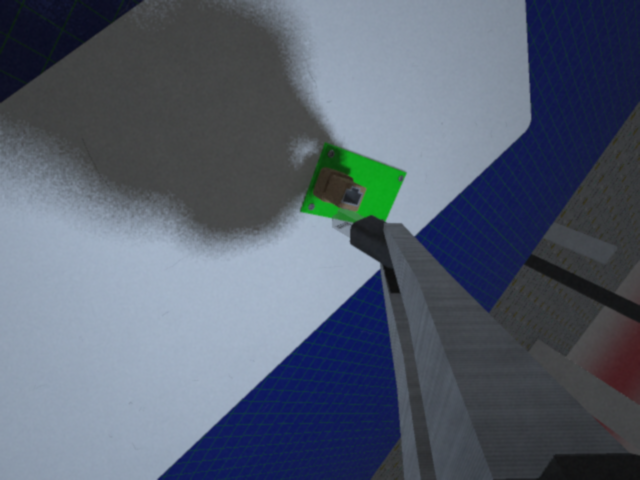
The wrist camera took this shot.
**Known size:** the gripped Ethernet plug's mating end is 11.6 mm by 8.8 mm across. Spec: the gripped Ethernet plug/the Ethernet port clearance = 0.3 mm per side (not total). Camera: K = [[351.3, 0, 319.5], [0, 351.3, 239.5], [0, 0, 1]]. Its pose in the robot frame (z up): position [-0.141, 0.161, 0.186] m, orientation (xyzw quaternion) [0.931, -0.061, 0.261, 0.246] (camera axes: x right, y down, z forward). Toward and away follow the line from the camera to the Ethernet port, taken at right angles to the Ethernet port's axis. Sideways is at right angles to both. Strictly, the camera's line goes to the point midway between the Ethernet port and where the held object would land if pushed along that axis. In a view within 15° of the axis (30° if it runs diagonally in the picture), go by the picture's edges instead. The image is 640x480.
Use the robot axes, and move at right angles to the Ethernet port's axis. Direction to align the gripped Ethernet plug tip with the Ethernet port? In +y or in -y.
-y
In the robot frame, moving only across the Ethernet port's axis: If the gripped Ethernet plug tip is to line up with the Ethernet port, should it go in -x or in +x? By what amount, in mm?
25.5 mm +x
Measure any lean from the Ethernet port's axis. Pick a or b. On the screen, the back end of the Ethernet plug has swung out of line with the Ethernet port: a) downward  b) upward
b
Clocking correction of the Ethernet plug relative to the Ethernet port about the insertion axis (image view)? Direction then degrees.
CW 25.7 deg
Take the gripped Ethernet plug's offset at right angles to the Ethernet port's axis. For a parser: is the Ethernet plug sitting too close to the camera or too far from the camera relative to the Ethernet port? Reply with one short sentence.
It is too close to the camera.
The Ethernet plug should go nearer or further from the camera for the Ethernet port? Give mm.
Further, 22.2 mm.
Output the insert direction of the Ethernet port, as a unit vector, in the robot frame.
[0.00, 0.00, -1.00]
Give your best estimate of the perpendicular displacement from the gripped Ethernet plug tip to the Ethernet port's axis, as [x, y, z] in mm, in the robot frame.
[25.5, -3.0, 0.0]
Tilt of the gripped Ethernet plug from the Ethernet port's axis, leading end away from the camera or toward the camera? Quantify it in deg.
7.0 deg toward
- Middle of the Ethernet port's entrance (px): (352, 197)
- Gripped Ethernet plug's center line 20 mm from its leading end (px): (368, 233)
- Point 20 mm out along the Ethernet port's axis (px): (373, 209)
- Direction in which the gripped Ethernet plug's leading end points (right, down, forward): [-0.63, -0.41, 0.66]
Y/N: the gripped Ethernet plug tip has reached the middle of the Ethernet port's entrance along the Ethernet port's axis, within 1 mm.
No
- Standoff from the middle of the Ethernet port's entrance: 24.8 mm
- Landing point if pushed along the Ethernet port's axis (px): (315, 201)
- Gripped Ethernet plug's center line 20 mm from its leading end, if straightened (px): (364, 234)
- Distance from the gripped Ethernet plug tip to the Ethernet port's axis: 25.6 mm
